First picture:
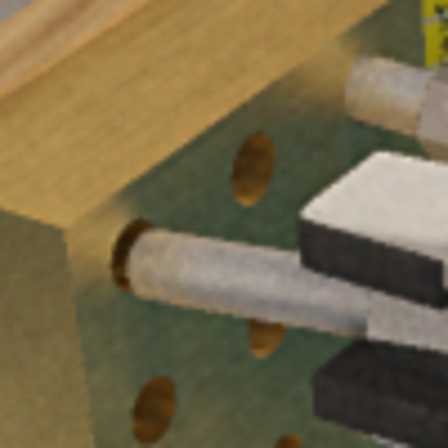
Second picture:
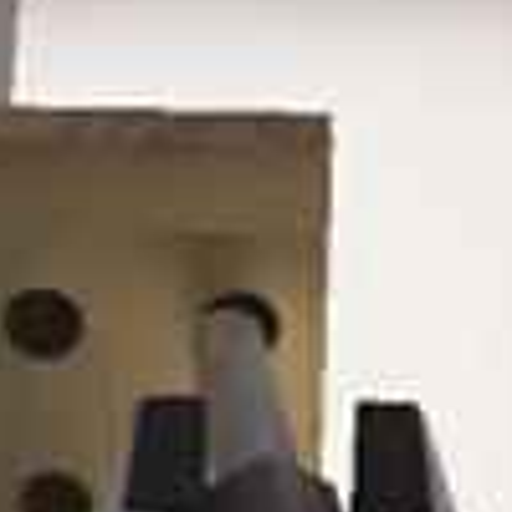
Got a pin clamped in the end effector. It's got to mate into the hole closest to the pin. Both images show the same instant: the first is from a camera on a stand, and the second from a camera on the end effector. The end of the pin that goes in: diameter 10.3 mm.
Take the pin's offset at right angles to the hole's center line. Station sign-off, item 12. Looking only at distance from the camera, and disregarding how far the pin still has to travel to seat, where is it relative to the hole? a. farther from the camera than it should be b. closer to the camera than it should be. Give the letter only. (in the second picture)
a

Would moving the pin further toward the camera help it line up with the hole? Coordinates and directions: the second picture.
Yes

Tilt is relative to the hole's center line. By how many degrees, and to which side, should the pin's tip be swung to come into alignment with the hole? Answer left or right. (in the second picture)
8 degrees, right

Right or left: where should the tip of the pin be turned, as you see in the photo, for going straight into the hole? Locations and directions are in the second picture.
right

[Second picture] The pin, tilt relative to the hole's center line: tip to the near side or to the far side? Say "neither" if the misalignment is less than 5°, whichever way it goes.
neither

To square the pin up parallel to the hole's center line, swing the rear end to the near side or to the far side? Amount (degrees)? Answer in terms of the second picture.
Far side, 1°
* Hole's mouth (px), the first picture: (134, 254)
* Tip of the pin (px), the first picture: (145, 263)
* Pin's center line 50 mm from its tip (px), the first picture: (417, 310)
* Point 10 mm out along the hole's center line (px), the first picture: (188, 272)
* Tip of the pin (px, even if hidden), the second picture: (225, 338)
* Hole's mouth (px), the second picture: (240, 327)
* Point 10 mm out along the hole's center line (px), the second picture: (238, 360)
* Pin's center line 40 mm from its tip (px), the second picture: (260, 486)
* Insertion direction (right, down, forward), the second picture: [0.00, -0.50, 0.86]
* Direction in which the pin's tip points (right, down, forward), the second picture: [-0.14, -0.50, 0.86]
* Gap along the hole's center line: 0.7 mm
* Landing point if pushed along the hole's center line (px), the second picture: (225, 336)
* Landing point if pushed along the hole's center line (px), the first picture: (141, 262)

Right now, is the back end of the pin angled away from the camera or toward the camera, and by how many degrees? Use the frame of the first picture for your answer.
Toward the camera, 5 degrees

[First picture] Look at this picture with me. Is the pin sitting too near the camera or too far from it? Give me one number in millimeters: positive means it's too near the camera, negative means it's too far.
-2.4 mm

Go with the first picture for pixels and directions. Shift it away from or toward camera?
Toward

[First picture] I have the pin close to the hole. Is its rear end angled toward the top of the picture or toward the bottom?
Top

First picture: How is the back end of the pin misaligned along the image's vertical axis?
Tilted up
